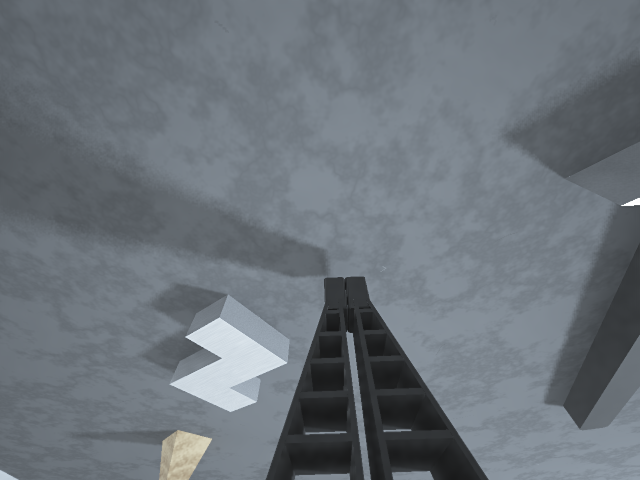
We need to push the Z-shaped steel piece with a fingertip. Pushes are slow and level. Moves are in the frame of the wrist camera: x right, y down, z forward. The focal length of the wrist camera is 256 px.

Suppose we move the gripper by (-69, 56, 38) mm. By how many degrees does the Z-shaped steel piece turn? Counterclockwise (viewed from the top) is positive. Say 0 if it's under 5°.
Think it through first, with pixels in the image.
The push goes from (344, 289) to (234, 362).
In the image, it goes mostly left.
The center of mass is at (229, 362). Projected to the push's height, it's at (228, 367).
The push's line passes through the center of mass.
Pushing left, through the center of mass, slides it with almost no turn.
Answer: 0
